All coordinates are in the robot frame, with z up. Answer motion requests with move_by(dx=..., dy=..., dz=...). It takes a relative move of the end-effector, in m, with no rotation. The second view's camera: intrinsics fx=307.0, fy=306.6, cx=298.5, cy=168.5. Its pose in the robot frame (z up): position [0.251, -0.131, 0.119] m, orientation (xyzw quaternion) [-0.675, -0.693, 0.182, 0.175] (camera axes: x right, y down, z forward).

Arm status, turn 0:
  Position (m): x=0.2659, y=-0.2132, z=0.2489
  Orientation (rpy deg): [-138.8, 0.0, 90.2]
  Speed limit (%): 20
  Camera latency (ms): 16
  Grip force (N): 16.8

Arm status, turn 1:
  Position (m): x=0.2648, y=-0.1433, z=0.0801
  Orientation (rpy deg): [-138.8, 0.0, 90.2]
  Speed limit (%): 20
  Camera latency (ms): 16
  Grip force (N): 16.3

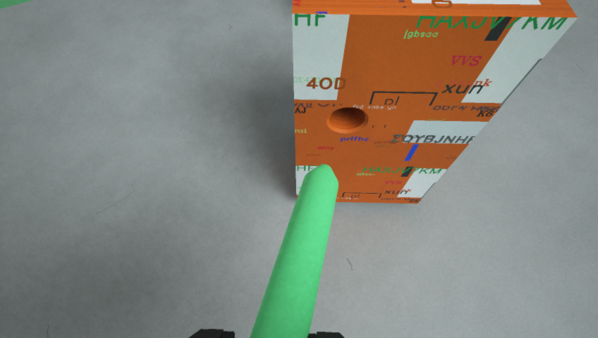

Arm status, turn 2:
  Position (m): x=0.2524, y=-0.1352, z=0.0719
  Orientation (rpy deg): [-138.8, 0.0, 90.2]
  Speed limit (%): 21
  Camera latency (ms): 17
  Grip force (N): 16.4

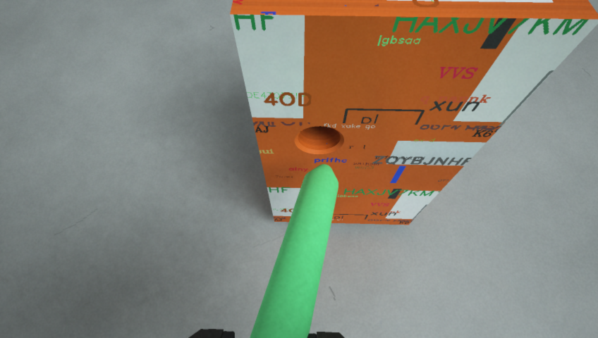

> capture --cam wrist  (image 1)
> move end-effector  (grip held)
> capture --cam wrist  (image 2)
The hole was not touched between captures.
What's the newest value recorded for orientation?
[-138.8, 0.0, 90.2]
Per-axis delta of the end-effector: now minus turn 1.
x=-0.0124, y=0.0081, z=-0.0082
